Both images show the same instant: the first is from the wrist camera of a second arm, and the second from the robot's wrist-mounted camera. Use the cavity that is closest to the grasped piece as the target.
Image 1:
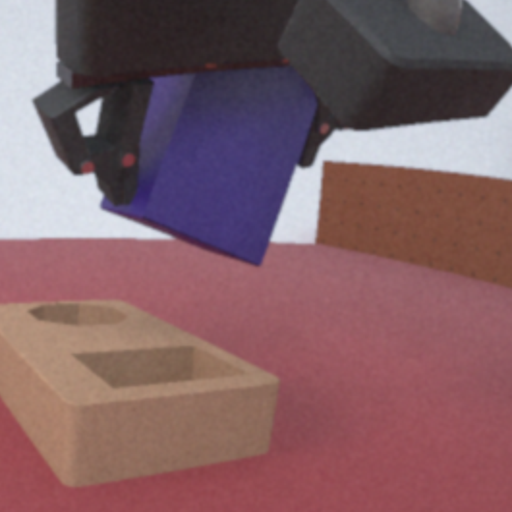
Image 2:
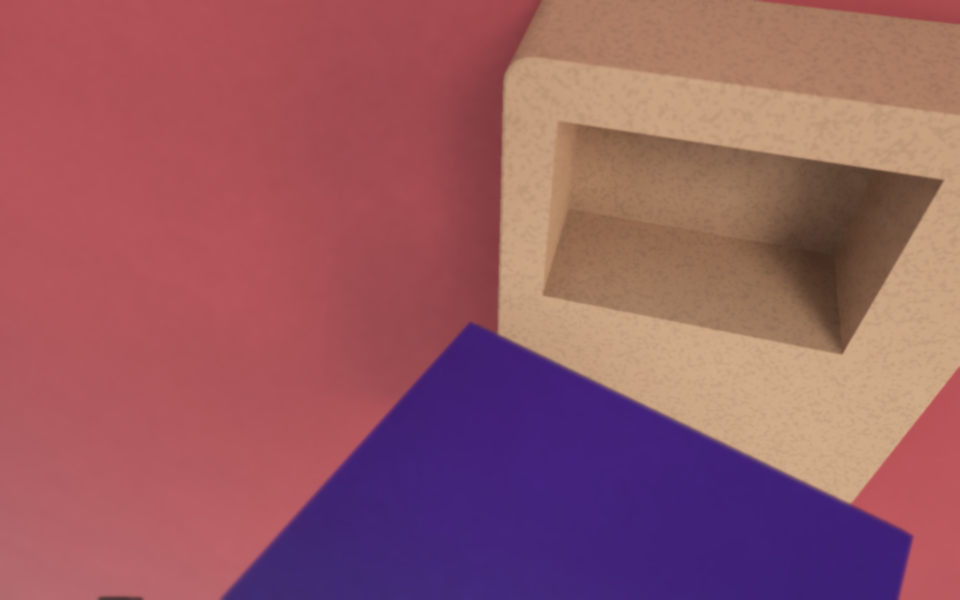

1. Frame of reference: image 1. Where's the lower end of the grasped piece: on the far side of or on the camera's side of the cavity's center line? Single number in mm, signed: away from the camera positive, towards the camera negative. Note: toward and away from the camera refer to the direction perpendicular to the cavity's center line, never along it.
5.8
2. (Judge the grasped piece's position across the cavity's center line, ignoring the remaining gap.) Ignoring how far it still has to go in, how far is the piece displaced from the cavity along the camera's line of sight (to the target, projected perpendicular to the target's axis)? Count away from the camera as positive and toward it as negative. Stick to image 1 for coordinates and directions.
+5.8 mm
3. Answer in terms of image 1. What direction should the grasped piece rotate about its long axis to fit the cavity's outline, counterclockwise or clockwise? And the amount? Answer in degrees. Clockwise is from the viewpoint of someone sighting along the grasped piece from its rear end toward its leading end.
0°
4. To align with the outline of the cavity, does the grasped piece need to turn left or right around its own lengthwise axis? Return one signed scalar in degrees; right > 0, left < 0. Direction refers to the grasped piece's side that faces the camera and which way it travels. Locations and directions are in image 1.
0
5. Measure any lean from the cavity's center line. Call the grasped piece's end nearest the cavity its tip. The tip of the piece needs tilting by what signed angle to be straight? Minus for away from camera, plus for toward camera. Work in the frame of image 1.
-8°
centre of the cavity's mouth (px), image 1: [159, 364]
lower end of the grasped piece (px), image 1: [179, 237]
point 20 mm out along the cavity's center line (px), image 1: [163, 315]
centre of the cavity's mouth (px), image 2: [711, 246]
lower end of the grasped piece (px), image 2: [641, 491]
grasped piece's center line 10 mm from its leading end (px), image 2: [610, 549]
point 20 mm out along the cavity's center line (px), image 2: [704, 326]
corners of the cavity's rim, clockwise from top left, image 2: [557, 120], [944, 179], [842, 354], [542, 295]
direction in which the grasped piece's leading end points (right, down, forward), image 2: [0.54, -0.60, 0.59]
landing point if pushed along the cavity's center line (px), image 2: [674, 253]
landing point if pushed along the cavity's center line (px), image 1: [168, 360]
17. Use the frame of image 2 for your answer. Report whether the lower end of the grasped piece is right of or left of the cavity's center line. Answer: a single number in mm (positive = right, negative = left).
-6.4
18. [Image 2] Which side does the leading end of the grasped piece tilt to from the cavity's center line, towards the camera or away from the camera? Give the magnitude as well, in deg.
4° away
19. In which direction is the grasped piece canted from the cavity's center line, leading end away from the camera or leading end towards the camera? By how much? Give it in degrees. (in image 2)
4° away
